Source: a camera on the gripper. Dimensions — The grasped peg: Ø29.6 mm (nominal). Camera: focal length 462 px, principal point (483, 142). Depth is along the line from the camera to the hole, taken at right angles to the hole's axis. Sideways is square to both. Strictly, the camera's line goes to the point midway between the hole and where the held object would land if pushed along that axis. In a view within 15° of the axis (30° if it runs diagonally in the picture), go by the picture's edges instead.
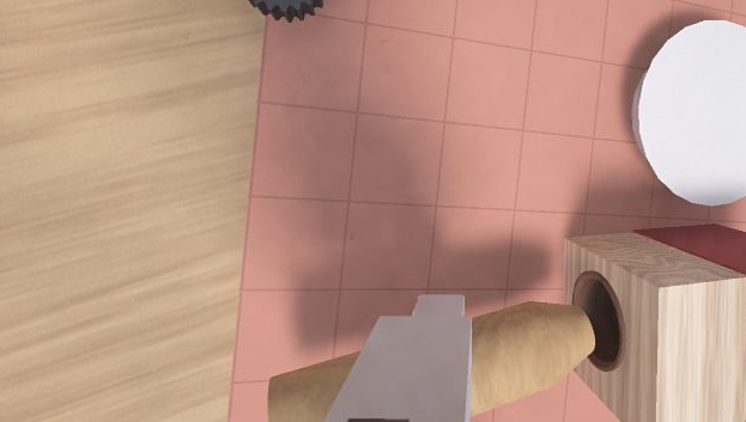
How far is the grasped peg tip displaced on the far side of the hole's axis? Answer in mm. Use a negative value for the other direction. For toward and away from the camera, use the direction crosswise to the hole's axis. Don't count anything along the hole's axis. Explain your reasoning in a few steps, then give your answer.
Tip at (581, 328), hole at (594, 319)
Gap along the axis ≈ 8.9 mm
Pushed straight in, it lands at (602, 325)
Its miss has a component of 6.6 px to the near side
Scale that way ≈ 1.24 px/mm
Offset = 6.6 / 1.24 = 5.3 mm
Final answer: -5.3
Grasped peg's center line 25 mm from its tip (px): (522, 348)
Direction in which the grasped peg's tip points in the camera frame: [0.93, -0.15, 0.33]
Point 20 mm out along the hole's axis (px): (548, 326)
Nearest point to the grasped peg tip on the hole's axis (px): (574, 322)
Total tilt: 8°
